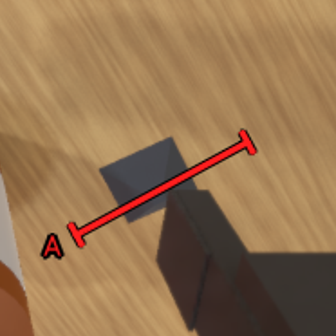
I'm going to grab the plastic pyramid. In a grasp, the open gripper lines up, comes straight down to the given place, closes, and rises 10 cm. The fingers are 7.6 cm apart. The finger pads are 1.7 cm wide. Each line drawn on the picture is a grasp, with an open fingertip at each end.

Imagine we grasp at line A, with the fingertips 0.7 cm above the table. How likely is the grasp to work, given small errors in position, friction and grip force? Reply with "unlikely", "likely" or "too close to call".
unlikely
